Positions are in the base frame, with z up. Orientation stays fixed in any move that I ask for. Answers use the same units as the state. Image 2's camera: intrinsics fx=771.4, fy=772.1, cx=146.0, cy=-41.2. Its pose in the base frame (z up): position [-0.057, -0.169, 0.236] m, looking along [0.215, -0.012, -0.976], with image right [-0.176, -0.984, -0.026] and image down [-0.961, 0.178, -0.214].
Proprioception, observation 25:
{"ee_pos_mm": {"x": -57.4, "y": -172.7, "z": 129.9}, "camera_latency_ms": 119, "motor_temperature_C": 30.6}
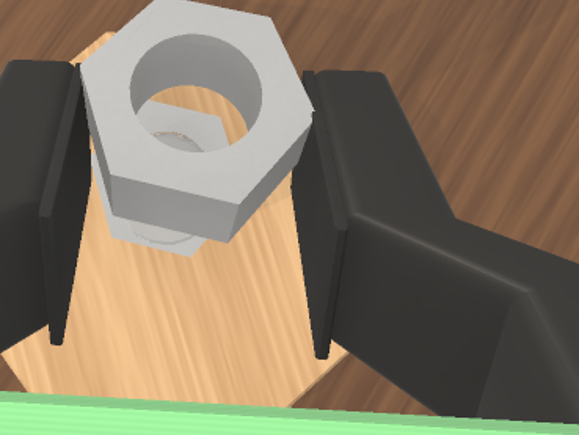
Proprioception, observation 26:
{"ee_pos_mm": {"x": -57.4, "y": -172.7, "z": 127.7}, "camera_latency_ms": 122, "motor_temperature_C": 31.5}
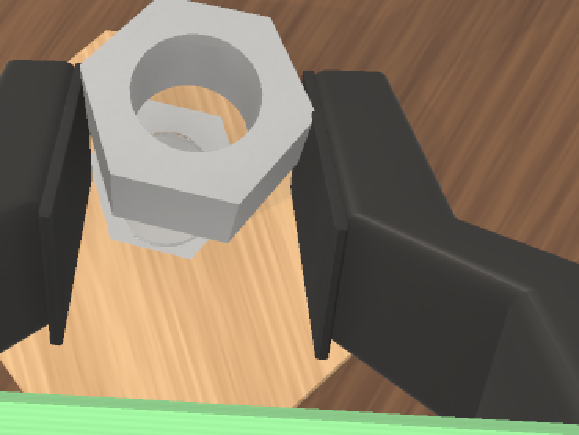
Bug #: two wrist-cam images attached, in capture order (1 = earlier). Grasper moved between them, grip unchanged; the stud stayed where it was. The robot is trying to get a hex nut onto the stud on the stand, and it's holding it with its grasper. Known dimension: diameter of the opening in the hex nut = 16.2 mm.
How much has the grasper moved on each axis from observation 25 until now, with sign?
{"x": 0.0, "y": 0.0, "z": -2.2}

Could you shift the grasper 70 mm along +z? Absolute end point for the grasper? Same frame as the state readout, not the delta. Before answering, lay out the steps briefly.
Now at {"x": -57.4, "y": -172.7, "z": 127.7}
Move by {"x": 0.0, "y": 0.0, "z": 70.0}
x: -57.4 + 0.0 = -57.4
y: -172.7 + 0.0 = -172.7
z: 127.7 + 70.0 = 197.7
So: {"x": -57.4, "y": -172.7, "z": 197.7}
